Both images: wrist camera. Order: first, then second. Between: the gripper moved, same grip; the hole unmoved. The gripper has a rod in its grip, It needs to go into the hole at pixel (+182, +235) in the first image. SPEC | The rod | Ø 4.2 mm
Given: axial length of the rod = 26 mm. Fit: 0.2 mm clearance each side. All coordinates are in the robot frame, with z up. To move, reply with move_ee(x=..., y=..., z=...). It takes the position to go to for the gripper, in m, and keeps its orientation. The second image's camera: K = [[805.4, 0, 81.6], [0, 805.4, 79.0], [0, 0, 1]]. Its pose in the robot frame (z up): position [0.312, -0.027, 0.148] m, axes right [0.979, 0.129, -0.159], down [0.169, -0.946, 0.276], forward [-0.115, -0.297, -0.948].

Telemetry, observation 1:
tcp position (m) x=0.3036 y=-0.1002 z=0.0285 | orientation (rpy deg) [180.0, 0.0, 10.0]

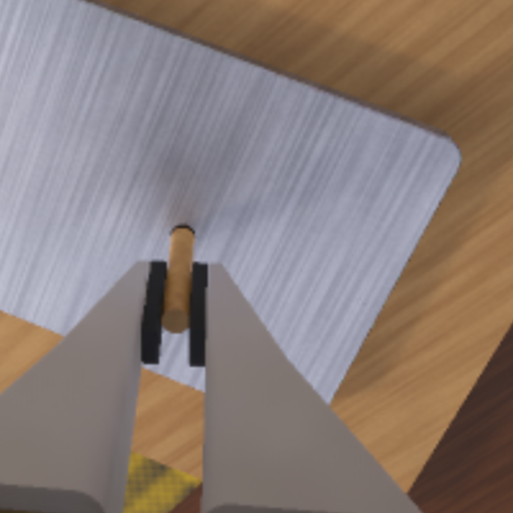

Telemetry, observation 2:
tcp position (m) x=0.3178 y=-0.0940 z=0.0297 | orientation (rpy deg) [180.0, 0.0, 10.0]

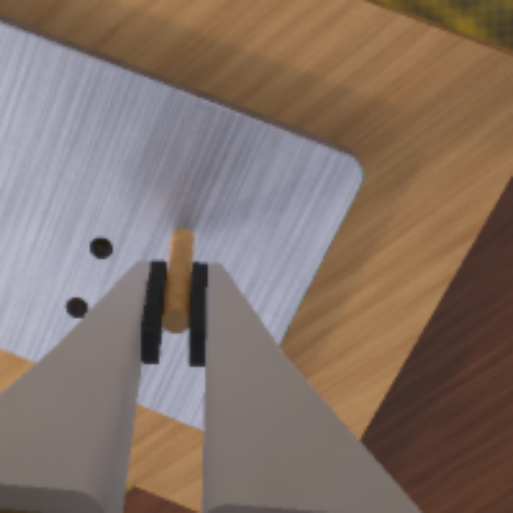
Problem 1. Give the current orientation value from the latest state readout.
[180.0, 0.0, 10.0]
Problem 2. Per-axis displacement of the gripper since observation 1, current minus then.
x=0.0142 y=0.0062 z=0.0012
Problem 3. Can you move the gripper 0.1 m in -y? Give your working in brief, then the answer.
Now at x=0.3178 y=-0.0940 z=0.0297
Move by x=0.0000 y=-0.1000 z=0.0000
x: 0.3178 + 0.0000 = 0.3178
y: -0.0940 - 0.1000 = -0.1940
z: 0.0297 + 0.0000 = 0.0297
So: move_ee(x=0.3178, y=-0.1940, z=0.0297)
